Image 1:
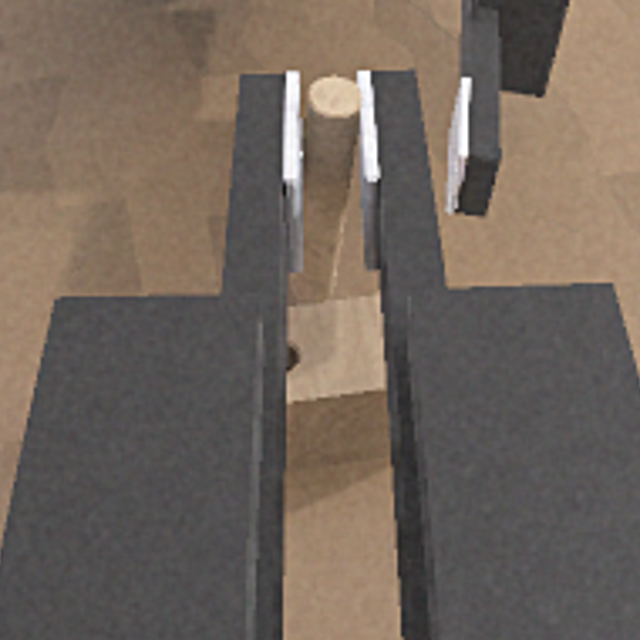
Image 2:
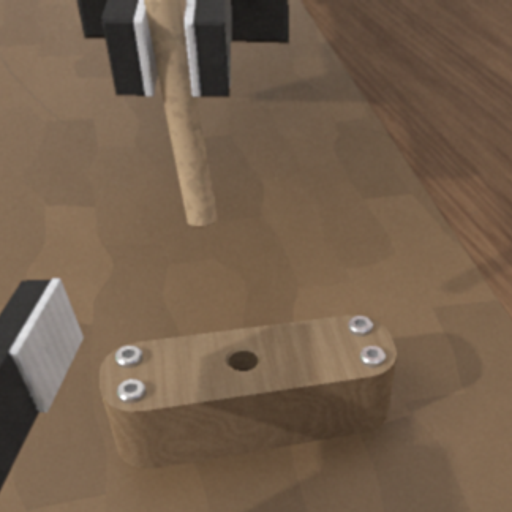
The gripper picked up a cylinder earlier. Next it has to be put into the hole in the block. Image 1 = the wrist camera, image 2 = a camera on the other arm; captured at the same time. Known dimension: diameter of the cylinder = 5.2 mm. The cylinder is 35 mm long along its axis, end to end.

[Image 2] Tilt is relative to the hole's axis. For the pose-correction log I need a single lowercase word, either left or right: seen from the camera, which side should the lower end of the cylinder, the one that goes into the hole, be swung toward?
left

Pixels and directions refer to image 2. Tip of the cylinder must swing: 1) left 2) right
1

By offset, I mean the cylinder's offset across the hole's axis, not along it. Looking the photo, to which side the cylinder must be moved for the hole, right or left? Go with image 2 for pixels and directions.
Right

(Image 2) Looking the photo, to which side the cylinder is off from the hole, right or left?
Left

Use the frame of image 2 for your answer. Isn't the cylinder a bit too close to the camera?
No

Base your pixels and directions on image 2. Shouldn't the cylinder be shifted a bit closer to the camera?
Yes

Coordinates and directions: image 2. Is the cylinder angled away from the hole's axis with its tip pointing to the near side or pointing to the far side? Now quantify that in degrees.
14.2° to the near side

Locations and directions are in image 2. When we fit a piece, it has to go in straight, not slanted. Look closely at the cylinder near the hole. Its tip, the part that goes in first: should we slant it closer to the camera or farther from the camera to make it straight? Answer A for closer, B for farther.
B
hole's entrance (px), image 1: (278, 356)
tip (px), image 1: (312, 286)
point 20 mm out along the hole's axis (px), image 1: (269, 255)
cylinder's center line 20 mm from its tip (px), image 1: (324, 188)
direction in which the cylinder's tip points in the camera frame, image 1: [-0.05, 0.55, 0.83]
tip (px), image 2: (202, 221)
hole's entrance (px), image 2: (243, 359)
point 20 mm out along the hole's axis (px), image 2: (237, 275)
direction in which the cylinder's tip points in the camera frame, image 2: [0.05, 0.84, 0.54]
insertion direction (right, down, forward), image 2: [-0.07, 0.69, 0.72]
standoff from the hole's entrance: 24.3 mm
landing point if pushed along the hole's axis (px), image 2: (214, 325)
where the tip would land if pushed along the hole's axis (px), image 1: (318, 410)

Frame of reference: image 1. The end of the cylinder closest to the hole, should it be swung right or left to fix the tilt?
It should be swung right.

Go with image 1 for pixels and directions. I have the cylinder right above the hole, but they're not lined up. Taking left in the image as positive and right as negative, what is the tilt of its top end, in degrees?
-4.6°
